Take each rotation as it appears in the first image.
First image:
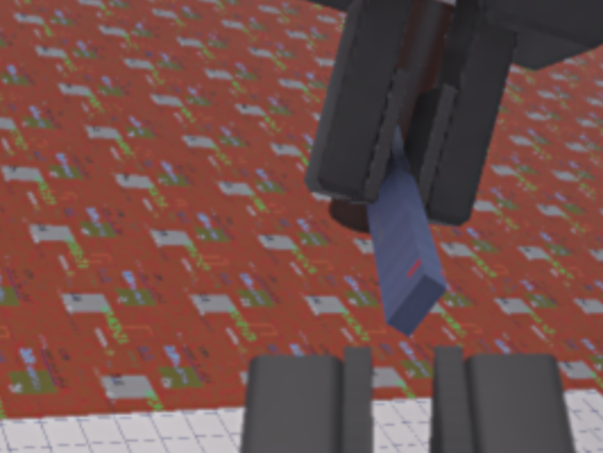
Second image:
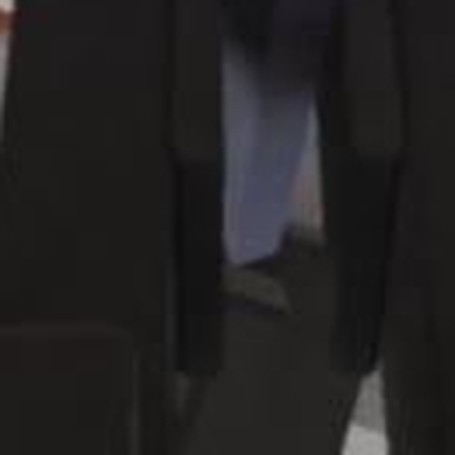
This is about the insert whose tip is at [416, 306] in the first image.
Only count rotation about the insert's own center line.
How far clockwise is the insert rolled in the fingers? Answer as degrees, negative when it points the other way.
+18
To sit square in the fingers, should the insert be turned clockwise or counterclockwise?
counterclockwise
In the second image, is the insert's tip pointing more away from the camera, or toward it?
away
